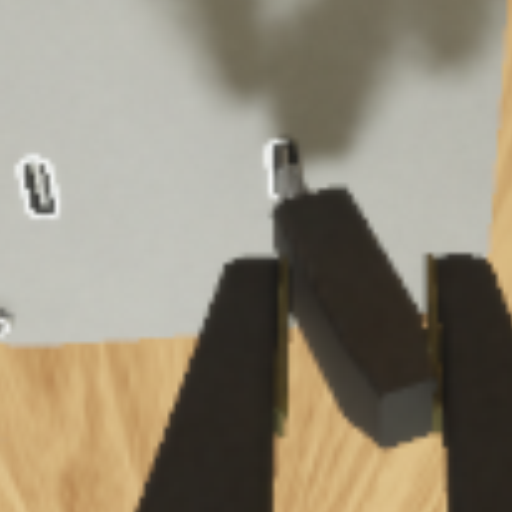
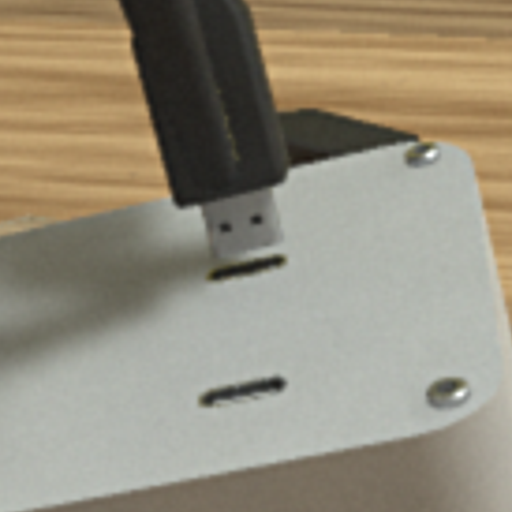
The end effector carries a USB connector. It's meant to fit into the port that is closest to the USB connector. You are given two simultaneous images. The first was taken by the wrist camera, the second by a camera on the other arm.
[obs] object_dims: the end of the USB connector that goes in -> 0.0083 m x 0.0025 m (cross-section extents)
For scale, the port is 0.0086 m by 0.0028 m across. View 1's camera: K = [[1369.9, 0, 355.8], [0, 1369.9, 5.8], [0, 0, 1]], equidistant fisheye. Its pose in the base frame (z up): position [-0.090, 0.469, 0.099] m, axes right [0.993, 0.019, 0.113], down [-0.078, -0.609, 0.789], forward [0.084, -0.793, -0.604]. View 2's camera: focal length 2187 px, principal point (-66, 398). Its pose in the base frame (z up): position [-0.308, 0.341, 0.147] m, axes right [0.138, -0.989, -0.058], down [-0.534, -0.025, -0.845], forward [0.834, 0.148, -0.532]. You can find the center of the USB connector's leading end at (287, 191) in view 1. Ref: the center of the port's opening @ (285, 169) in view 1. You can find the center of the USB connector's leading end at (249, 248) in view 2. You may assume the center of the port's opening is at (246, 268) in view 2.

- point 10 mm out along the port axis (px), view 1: (292, 237)
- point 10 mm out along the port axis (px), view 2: (224, 192)
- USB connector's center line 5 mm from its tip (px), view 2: (238, 207)
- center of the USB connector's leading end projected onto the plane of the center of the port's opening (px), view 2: (254, 267)
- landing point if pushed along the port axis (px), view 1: (285, 176)
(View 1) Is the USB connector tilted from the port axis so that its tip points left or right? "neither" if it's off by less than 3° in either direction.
left
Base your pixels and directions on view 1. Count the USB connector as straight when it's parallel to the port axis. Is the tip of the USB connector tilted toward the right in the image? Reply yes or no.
no
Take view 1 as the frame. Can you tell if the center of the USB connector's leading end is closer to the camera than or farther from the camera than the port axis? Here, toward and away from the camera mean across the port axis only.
farther
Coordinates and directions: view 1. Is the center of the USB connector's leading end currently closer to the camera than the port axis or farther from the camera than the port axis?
farther
